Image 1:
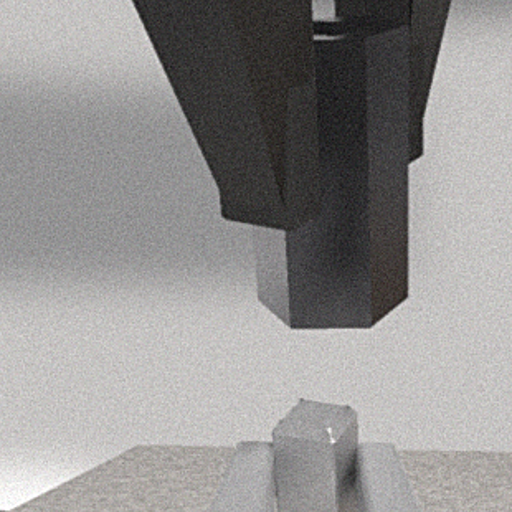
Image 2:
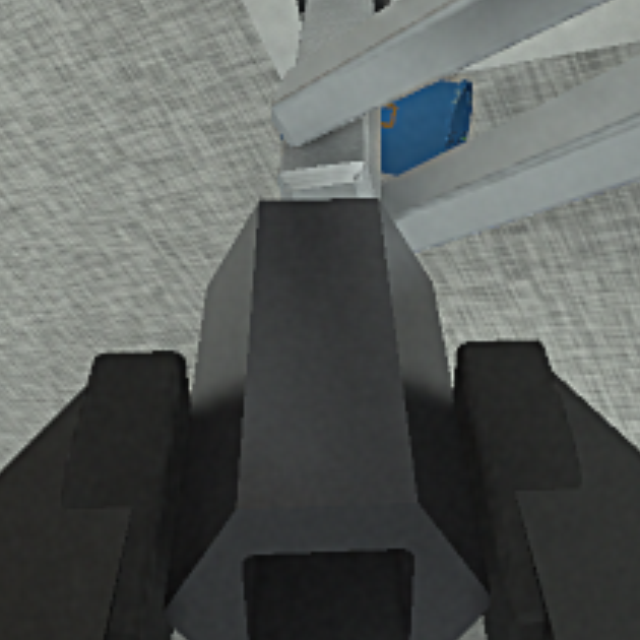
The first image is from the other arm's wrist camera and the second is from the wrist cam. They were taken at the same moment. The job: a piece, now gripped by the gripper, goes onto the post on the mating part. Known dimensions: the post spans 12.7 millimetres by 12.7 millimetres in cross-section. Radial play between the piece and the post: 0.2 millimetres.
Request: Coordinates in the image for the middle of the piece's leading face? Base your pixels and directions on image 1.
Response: (332, 300)
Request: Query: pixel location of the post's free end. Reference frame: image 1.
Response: (314, 412)
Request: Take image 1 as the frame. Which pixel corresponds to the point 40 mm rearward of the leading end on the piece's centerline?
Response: (324, 68)
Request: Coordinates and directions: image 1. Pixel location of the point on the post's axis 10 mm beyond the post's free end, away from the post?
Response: (312, 363)
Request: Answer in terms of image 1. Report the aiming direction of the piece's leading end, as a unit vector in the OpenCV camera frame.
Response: [0.05, 0.91, 0.40]
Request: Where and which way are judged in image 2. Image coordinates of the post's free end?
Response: (328, 213)
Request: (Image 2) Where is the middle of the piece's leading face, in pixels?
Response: (320, 283)
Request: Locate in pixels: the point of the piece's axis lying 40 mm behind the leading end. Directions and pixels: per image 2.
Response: (327, 548)
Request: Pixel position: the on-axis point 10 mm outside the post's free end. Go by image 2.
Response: (325, 254)
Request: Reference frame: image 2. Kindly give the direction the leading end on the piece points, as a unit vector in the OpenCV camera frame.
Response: [-0.07, -0.55, 0.83]
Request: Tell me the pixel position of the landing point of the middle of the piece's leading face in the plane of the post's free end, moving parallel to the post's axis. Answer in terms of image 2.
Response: (328, 181)
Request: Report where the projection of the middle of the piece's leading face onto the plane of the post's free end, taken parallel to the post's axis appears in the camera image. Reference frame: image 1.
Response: (337, 419)
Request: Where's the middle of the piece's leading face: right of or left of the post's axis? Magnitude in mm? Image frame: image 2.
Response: left, 0.4 mm
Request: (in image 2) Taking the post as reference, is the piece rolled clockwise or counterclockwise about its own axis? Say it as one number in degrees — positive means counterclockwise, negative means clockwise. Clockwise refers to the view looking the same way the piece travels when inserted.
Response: -10
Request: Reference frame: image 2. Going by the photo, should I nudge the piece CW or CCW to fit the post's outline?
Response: Nudge it 10° CCW.
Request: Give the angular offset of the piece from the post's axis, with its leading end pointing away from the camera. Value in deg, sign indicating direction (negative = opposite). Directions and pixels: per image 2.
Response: 3
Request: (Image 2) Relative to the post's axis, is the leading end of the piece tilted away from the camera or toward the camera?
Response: away
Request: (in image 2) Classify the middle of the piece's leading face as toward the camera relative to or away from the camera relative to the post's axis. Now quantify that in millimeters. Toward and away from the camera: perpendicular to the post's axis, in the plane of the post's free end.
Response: toward, 5.0 mm
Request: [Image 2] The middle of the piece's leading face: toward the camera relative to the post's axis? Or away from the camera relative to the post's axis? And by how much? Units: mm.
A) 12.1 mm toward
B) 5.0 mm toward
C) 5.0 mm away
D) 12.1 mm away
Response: B
